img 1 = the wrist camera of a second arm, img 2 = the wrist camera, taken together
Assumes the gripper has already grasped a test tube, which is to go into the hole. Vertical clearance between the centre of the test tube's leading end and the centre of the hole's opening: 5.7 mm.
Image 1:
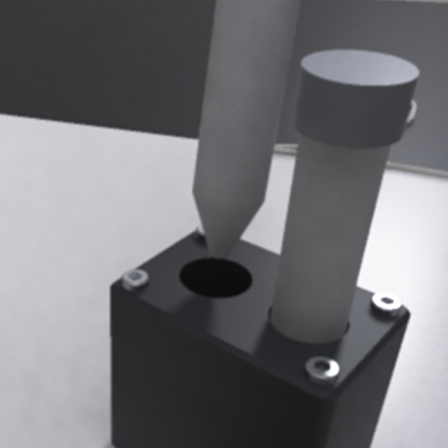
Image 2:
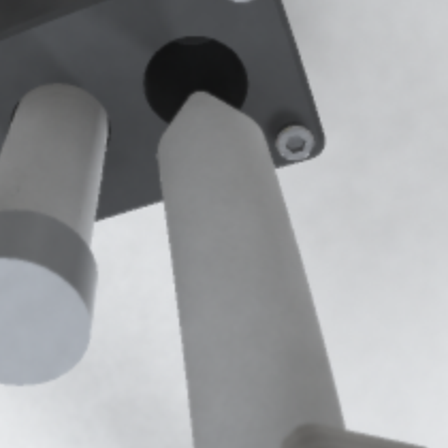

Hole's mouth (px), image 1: (215, 277)
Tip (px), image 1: (219, 255)
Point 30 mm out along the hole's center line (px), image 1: (226, 164)
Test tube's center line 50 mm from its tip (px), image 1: (252, 38)
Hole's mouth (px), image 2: (195, 84)
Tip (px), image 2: (200, 102)
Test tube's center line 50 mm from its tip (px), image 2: (246, 314)
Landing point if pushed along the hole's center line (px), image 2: (199, 89)
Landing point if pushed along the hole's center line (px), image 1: (217, 274)
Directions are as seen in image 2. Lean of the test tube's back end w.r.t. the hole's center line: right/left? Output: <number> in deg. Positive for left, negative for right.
-5
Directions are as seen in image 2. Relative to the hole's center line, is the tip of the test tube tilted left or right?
Left
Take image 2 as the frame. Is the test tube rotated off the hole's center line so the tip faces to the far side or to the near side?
Near side
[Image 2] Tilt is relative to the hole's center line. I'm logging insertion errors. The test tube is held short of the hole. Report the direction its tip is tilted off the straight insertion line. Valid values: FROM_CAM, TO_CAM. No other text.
TO_CAM
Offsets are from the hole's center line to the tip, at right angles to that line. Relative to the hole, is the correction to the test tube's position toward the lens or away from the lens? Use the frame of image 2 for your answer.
Toward the lens
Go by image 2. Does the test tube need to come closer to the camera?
Yes.
